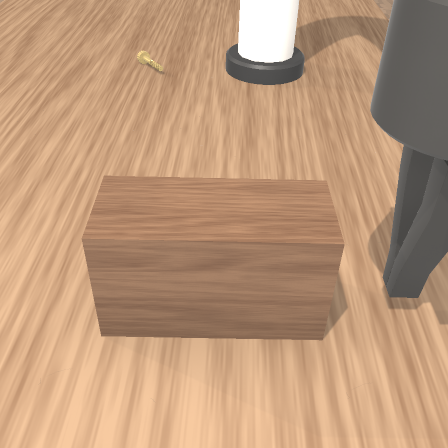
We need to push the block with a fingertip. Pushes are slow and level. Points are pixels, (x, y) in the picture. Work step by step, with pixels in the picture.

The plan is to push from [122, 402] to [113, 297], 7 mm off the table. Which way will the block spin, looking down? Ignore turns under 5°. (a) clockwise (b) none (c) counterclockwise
Center of mass: [213, 258]
Looking along the push, its line passes 56 mm left of the center of mass.
Pushing on the left turns it clockwise.
Answer: a
